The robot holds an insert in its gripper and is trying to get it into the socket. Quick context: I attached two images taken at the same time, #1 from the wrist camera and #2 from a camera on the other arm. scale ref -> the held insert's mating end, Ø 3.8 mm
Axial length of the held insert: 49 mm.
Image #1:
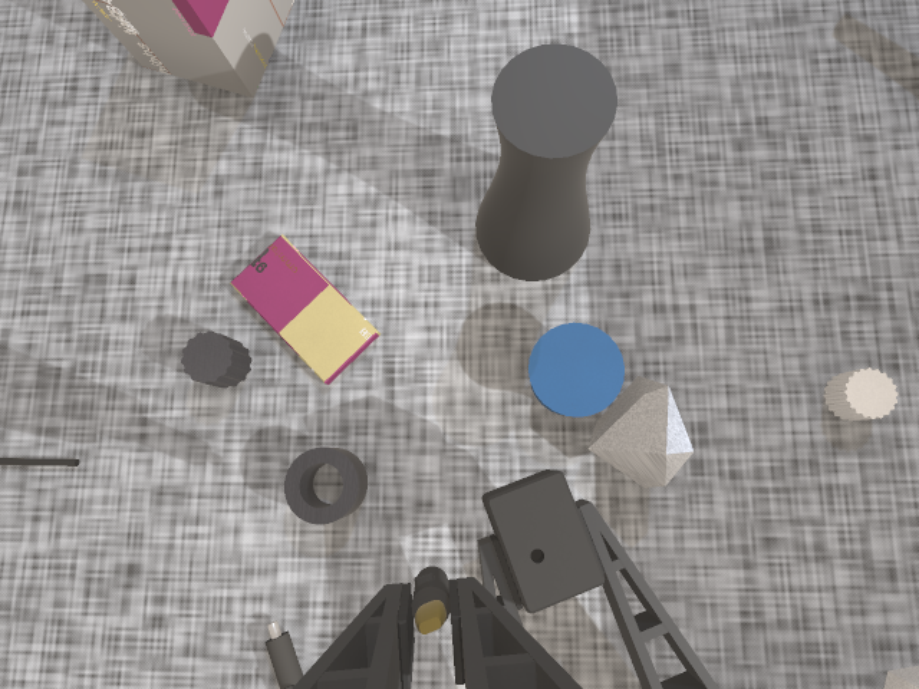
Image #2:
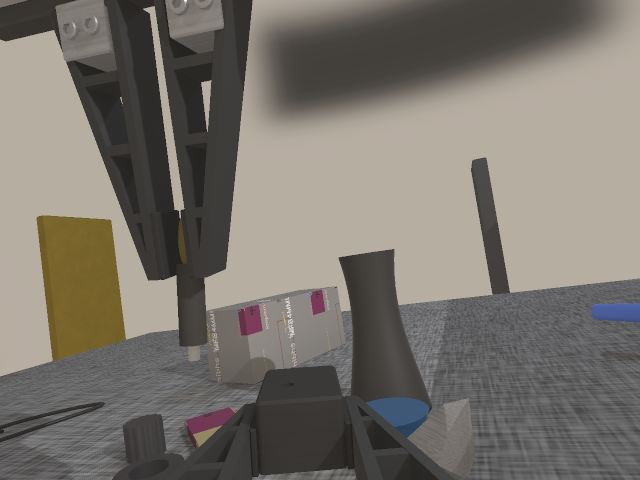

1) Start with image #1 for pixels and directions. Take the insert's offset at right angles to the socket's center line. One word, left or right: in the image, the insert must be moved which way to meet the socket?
right

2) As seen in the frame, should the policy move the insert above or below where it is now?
Above
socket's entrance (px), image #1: (537, 556)
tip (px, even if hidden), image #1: (432, 579)
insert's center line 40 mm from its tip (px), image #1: (430, 615)
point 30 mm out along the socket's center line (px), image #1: (555, 574)
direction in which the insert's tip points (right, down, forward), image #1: [-0.04, 0.19, 0.98]
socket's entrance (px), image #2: (287, 384)
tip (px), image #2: (194, 359)
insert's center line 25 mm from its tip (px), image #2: (190, 286)
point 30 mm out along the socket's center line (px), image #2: (282, 292)
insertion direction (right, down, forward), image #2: [0.06, 1.00, -0.04]
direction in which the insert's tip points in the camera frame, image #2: [0.06, 1.00, -0.04]
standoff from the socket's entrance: 8.8 mm
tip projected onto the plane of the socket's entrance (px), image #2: (195, 385)
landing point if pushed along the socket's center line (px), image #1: (432, 573)

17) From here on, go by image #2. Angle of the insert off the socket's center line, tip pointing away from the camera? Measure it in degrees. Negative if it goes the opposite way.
0
